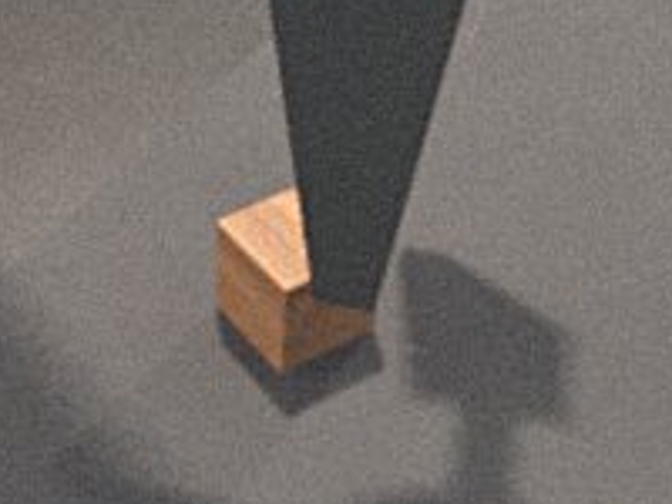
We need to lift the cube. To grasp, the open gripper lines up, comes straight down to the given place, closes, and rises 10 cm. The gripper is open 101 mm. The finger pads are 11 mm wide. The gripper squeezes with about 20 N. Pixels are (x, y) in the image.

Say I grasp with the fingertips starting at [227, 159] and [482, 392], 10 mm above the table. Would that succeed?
Yes
